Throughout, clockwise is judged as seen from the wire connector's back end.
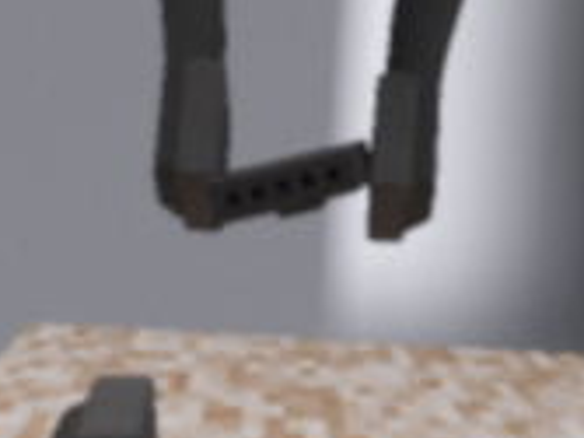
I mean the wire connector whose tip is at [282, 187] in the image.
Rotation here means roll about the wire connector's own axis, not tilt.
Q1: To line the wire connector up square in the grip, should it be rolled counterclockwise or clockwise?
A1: Counterclockwise
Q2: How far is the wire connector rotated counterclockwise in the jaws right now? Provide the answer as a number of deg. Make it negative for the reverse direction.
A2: -17
